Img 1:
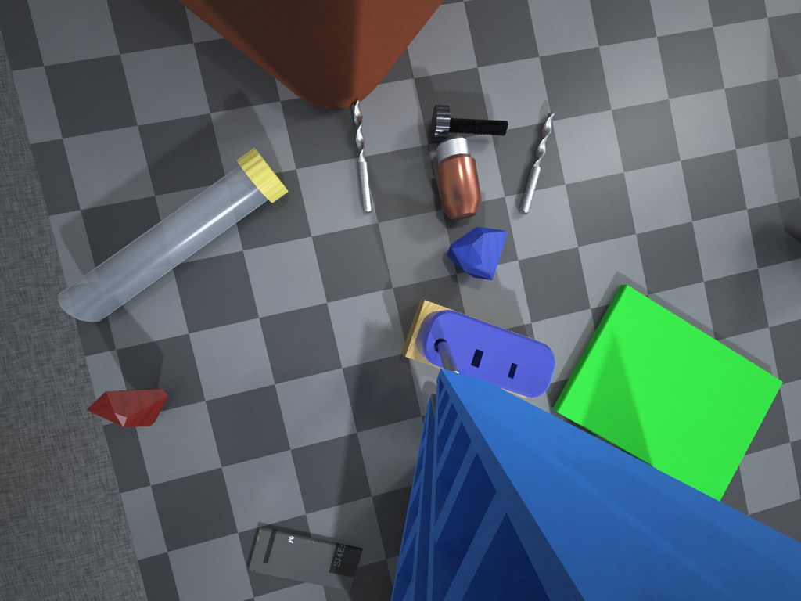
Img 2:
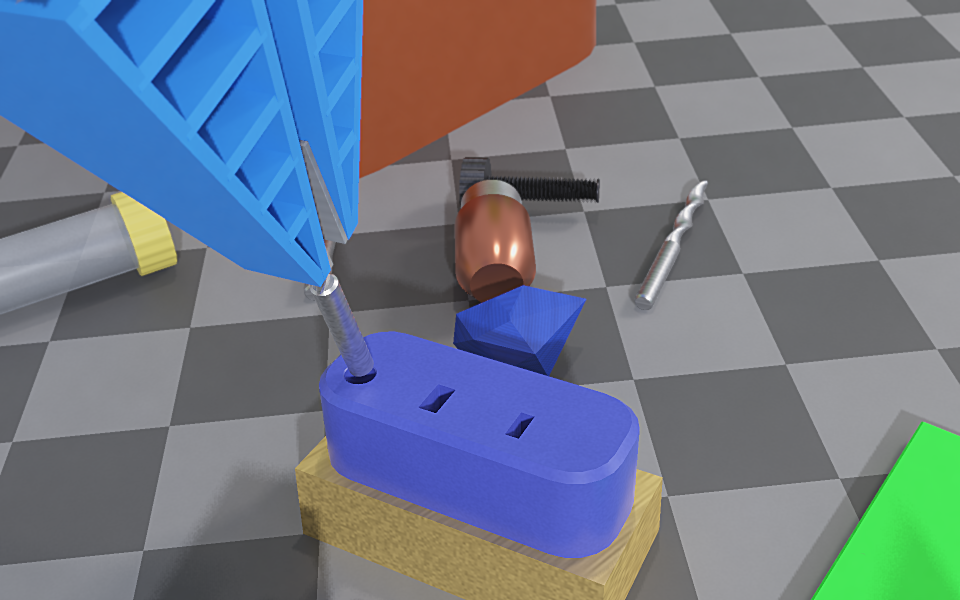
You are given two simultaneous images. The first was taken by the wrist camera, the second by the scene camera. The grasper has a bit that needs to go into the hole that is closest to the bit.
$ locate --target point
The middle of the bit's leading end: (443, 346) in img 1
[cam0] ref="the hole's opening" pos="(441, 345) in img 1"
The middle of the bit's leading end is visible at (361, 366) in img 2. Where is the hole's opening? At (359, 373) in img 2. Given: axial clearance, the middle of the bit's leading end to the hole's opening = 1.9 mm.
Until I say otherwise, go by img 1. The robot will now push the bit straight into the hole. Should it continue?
Not yet. Swing the bit's rear end 6° right and 19° toward the top of the picture, pivoting on its leading end. Shift the bit 0.6 mm left. Then slide it straight in.
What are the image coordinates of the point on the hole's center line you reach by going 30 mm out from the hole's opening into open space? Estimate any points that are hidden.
(459, 353)
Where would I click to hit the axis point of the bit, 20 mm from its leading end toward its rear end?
(450, 366)
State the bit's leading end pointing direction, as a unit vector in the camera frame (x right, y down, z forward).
[0.00, -0.27, 0.96]
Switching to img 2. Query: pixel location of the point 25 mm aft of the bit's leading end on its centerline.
(328, 295)
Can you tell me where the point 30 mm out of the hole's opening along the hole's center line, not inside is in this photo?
(346, 253)
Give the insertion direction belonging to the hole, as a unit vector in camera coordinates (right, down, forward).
[0.03, 0.82, 0.57]
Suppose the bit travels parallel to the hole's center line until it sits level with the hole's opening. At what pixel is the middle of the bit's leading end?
(362, 374)
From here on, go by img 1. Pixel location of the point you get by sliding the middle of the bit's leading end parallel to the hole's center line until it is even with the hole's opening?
(442, 346)
